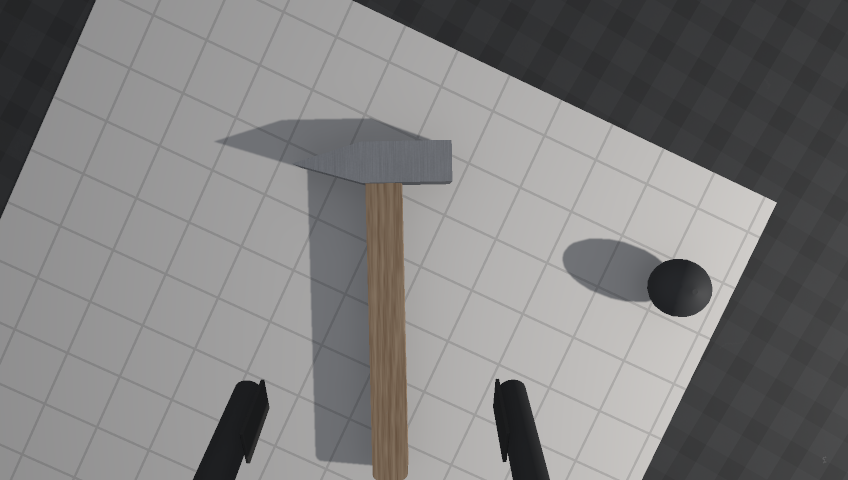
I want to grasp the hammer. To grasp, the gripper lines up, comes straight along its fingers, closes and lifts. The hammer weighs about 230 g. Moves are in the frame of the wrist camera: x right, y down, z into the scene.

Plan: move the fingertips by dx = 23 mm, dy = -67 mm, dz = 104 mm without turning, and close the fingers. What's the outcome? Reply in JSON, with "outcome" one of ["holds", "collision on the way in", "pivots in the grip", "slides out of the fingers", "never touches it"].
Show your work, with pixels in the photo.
Open fingertips: (375, 204) and (511, 204)
Their height above the table: 8 mm
Way in: a finger hits the hammer at (373, 222).
Answer: {"outcome": "collision on the way in"}
